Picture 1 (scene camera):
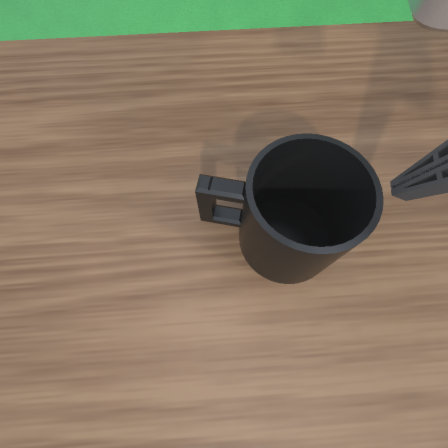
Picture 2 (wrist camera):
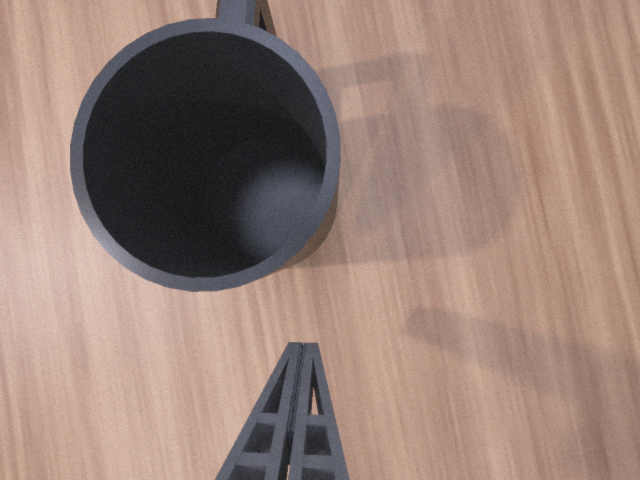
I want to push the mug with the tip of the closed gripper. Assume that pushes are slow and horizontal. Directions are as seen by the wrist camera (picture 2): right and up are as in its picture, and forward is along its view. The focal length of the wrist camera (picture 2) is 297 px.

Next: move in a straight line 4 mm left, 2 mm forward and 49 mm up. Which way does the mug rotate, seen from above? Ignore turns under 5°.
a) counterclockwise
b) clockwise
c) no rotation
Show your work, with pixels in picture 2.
The push goes from (303, 356) to (292, 216).
In picture 2, it goes mostly up.
The center of mass is at (251, 172). Projected to the push's height, it's at (242, 163).
The push's line passes right of the center of mass.
Pushing up, right of the center of mass, turns it counterclockwise.
Answer: a

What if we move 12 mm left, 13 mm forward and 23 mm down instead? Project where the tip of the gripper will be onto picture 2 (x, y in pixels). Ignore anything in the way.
(275, 402)

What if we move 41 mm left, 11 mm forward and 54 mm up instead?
(198, 204)

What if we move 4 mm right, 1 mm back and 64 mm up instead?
(314, 171)

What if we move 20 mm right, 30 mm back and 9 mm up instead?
(378, 367)
